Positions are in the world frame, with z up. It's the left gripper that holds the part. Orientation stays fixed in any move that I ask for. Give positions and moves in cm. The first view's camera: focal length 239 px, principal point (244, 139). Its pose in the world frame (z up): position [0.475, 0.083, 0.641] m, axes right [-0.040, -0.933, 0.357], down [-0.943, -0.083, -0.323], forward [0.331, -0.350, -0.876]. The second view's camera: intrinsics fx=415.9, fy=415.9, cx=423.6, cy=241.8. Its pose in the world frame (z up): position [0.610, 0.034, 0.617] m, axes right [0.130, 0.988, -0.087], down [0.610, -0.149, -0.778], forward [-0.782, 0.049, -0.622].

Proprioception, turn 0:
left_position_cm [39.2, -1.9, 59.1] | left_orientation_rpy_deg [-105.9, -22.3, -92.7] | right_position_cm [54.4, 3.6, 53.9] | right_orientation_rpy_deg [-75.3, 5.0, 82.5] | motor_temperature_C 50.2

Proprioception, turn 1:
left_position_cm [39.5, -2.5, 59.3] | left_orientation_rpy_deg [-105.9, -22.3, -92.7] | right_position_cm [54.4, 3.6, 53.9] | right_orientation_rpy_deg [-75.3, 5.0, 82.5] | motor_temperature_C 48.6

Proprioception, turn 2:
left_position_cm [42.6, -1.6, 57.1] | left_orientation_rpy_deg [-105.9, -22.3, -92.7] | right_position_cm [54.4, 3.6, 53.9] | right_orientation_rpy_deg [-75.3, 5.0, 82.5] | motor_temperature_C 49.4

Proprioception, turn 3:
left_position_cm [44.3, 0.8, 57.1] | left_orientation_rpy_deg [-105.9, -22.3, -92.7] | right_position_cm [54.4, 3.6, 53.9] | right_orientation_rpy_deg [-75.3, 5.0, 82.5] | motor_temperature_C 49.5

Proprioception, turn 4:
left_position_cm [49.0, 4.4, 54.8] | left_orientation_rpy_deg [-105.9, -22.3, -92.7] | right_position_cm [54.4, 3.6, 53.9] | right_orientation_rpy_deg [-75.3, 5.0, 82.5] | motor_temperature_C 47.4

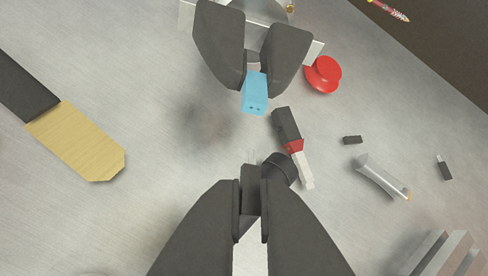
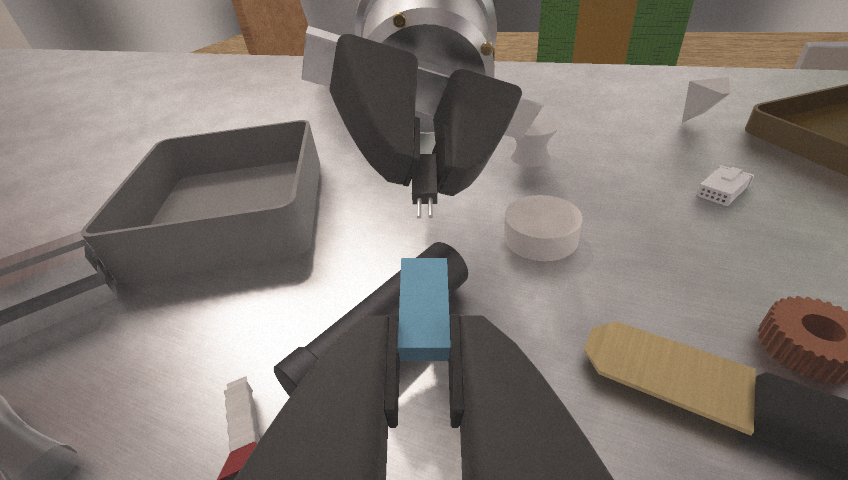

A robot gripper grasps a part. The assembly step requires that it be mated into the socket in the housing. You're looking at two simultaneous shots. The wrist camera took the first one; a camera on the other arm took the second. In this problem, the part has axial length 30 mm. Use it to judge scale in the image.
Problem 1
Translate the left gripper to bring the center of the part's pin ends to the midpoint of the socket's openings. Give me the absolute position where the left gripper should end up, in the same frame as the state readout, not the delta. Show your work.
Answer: Now at [49.0, 4.4, 54.8]
Move by [2.2, -0.3, -0.1]
x: 49.0 + 2.2 = 51.2
y: 4.4 - 0.3 = 4.1
z: 54.8 - 0.1 = 54.7
Answer: [51.2, 4.1, 54.7]
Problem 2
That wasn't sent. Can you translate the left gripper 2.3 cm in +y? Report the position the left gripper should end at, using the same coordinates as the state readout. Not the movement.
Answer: [49.0, 6.7, 54.8]
